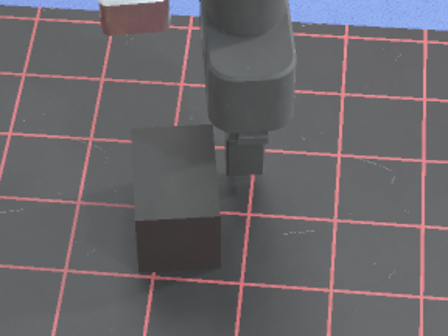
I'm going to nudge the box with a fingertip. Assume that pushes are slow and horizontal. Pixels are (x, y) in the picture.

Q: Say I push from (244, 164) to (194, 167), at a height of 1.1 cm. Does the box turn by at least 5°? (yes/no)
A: yes
